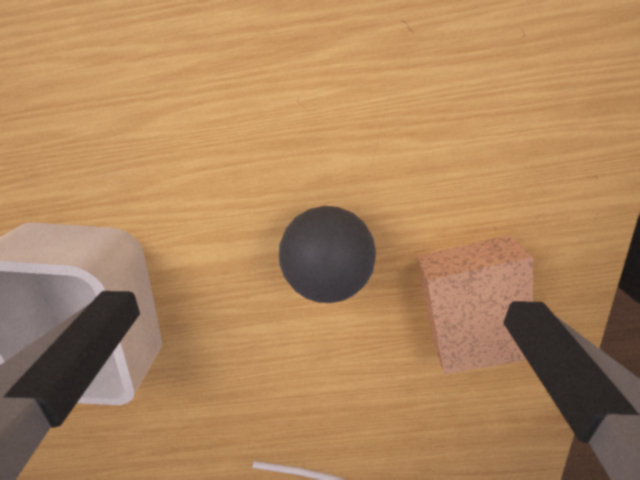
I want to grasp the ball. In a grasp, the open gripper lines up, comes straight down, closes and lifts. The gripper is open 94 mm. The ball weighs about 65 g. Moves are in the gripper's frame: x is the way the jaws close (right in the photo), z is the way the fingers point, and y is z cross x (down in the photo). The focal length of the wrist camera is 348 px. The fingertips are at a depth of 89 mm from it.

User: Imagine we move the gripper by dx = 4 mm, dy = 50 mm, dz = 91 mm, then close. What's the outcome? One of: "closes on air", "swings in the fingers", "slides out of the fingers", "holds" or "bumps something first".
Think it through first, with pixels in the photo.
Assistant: Open fingertips: [244, 269] and [414, 274]
Their height above the table: 52 mm
Way in: clear.
The fingers overlap it by 7 mm from their tips.
They meet a corner or a slope.
That's too steep for friction to hold.
Answer: slides out of the fingers
